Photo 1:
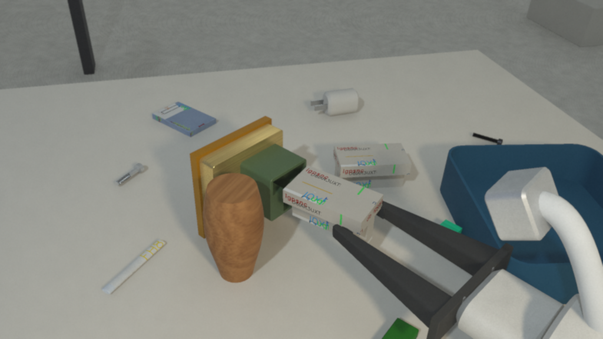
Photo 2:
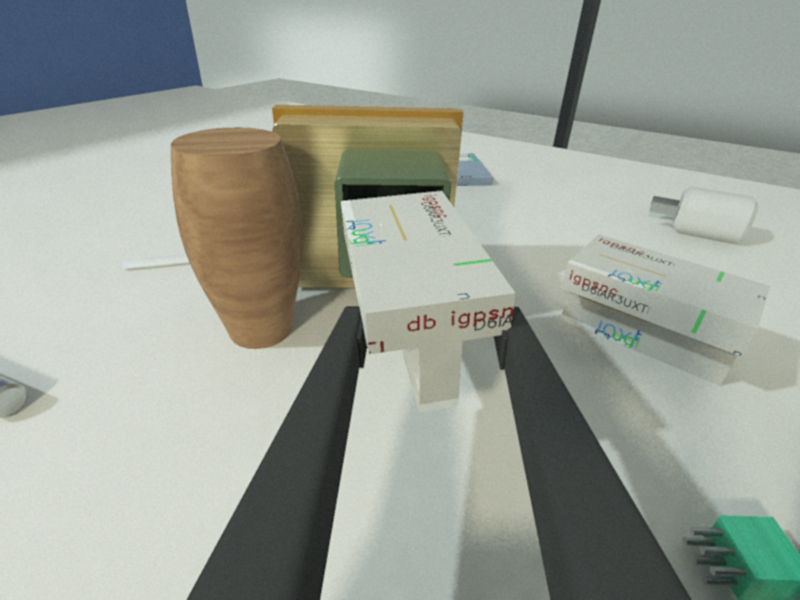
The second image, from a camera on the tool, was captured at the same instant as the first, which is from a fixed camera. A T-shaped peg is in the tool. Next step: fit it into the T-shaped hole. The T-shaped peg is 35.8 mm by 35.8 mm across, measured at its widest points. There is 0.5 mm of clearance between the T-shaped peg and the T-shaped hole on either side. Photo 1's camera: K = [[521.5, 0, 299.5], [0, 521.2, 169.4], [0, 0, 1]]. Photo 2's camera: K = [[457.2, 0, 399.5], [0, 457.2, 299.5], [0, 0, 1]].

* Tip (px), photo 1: [295, 194]
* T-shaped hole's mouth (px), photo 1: [288, 190]
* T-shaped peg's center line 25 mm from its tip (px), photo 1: [322, 205]
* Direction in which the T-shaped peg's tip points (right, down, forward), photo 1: [-0.84, -0.33, 0.42]
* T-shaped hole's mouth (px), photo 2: [392, 231]
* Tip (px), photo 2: [394, 242]
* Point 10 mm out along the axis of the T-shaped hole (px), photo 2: [392, 243]
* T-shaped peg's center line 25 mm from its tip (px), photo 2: [407, 276]
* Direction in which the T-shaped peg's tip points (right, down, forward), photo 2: [-0.19, -0.56, 0.81]
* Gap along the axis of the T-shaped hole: 7.1 mm
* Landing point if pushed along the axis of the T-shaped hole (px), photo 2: [393, 233]
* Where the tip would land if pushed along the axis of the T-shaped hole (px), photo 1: [289, 190]
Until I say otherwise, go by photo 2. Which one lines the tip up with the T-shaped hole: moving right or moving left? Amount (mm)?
0.5 mm left
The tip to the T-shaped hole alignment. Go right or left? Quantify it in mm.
0.5 mm left
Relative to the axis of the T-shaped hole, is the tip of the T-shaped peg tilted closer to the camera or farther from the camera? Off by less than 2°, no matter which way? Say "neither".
neither
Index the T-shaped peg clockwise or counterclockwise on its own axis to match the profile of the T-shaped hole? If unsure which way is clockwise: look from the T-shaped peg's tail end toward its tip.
Clockwise
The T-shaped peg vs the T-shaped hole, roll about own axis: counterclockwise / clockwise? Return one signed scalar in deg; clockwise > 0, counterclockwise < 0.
-3
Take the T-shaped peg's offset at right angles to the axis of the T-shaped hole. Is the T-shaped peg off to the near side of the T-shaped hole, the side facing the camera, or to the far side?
far
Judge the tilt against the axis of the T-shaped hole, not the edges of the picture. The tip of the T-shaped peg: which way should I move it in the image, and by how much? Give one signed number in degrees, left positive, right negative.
-9°
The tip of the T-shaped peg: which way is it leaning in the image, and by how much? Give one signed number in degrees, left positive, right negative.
9°
